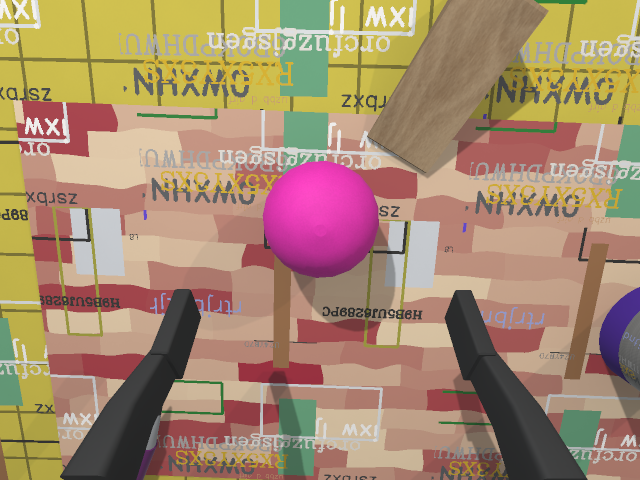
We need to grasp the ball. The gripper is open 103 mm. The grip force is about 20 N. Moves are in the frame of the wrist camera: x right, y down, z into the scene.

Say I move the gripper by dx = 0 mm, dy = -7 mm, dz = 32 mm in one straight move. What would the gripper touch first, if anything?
Nothing

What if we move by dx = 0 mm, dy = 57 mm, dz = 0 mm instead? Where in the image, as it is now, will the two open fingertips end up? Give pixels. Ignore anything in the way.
(196, 443) and (449, 444)

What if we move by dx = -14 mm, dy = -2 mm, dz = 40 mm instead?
(195, 285) and (393, 286)

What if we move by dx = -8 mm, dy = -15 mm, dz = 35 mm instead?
(204, 262) and (407, 262)

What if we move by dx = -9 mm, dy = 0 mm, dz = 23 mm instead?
(194, 294) and (411, 295)
